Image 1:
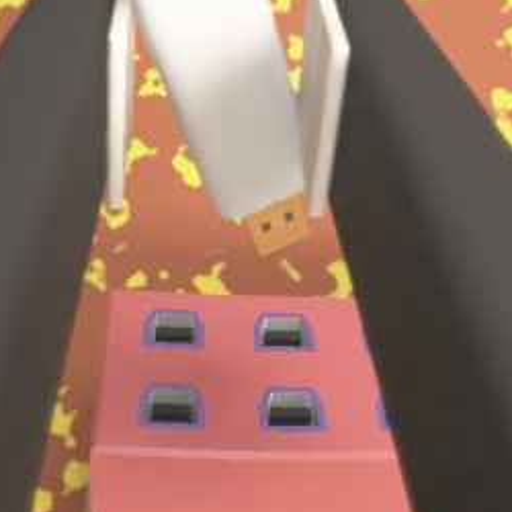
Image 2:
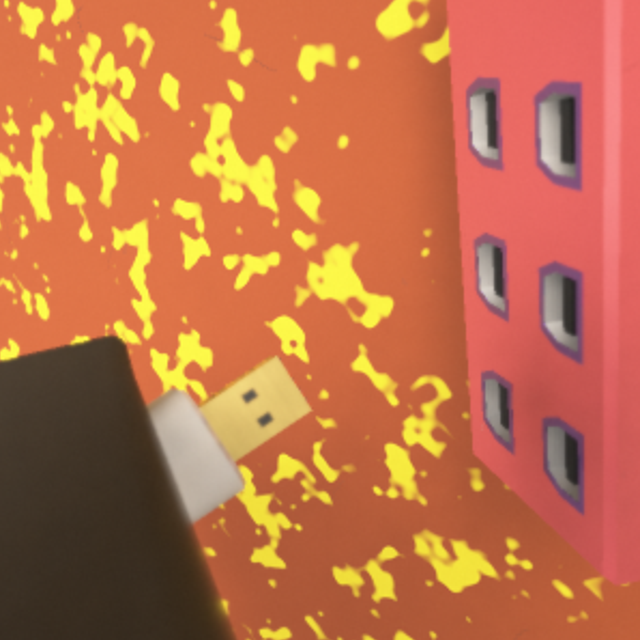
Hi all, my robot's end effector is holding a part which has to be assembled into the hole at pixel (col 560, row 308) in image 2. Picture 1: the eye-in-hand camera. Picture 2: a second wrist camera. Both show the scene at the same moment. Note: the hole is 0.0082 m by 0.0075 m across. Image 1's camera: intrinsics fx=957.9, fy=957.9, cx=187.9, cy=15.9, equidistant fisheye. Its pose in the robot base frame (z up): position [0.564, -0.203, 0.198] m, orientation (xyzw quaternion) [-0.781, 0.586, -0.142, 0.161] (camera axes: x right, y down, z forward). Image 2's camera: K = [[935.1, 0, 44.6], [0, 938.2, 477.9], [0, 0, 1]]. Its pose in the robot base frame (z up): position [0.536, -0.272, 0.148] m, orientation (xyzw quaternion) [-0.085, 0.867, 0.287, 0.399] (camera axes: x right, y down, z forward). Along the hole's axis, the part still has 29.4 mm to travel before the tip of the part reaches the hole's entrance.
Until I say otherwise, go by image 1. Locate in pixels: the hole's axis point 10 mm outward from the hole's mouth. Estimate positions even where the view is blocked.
(299, 365)
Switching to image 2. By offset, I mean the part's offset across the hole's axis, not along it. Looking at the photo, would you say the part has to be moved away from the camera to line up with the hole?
No
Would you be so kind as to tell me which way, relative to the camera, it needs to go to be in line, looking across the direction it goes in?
Toward the camera
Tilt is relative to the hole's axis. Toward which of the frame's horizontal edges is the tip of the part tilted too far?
Toward the top edge
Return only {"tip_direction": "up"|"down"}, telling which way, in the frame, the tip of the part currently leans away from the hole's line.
{"tip_direction": "up"}
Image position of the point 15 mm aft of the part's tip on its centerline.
(190, 448)
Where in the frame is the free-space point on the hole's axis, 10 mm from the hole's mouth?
(470, 328)
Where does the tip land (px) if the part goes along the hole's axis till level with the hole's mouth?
(525, 329)
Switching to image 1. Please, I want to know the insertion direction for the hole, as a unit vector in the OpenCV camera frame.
[-0.05, 0.91, 0.41]
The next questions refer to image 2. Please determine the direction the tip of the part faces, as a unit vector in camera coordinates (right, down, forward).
[0.83, -0.56, -0.05]
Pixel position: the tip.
(288, 382)
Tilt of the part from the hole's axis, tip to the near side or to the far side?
far side
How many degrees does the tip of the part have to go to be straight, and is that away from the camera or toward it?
4°, toward the camera
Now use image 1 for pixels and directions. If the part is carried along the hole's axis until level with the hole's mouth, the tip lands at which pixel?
(258, 369)
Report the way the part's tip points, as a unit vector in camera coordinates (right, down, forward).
[0.28, 0.78, 0.56]
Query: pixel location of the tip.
(276, 230)
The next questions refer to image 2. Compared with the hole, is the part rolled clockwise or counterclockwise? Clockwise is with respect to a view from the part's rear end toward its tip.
counterclockwise
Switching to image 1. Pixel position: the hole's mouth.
(291, 408)
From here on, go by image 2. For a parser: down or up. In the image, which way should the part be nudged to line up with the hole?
up
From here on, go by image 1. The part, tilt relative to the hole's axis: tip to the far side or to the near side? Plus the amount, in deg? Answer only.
far side, 14°
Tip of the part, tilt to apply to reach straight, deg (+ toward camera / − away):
14°
